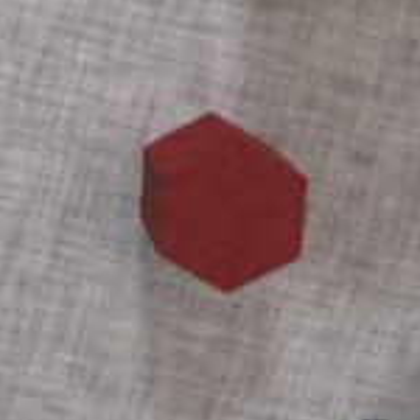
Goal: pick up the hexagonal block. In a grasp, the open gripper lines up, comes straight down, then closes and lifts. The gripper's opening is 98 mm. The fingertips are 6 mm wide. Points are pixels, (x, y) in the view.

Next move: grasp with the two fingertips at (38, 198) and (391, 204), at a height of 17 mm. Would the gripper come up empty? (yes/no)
no
